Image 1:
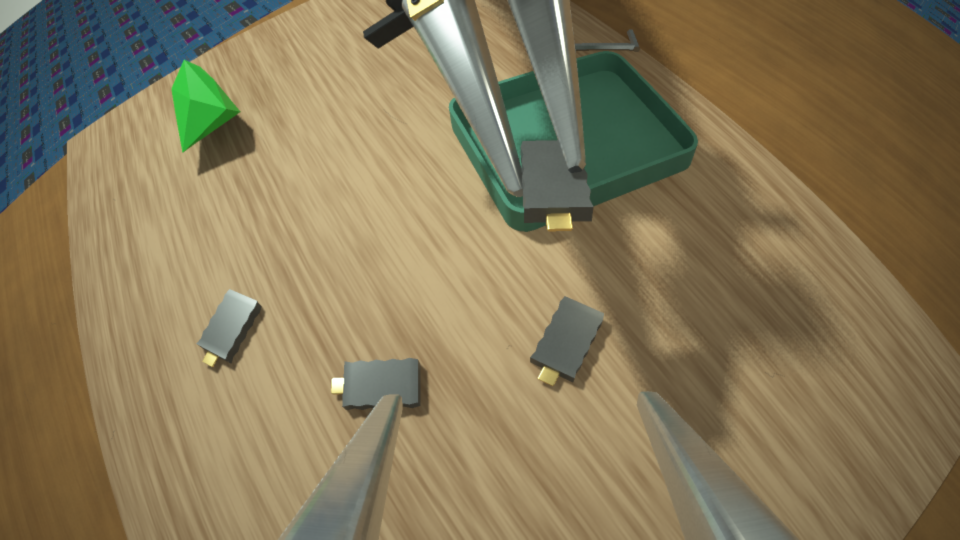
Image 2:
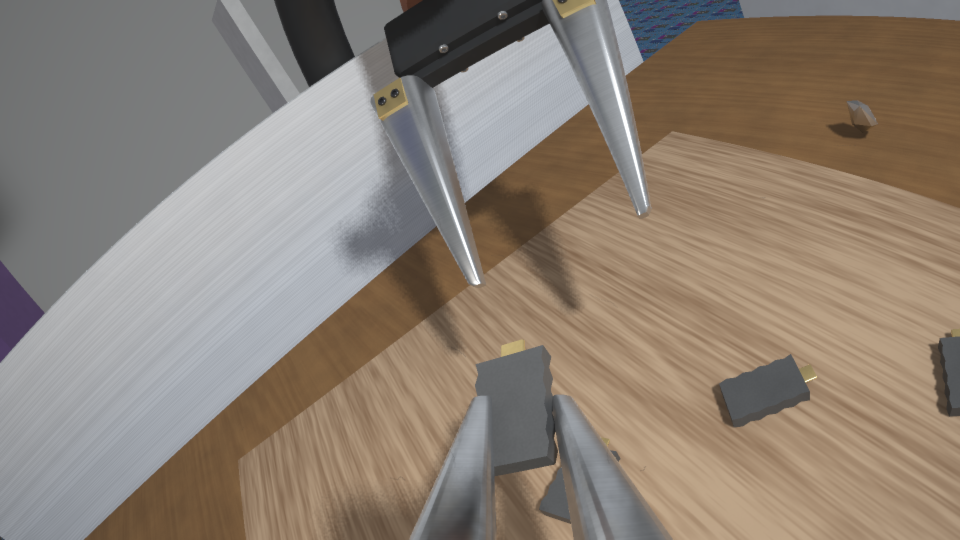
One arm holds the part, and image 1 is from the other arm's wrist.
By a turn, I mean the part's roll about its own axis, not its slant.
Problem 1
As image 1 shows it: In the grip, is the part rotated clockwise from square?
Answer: Yes
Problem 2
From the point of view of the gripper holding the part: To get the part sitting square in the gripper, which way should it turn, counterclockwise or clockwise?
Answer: Clockwise
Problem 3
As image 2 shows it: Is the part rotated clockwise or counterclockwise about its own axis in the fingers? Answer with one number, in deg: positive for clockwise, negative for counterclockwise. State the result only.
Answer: -28
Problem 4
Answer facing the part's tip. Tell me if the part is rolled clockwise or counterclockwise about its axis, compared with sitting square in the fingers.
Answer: Clockwise
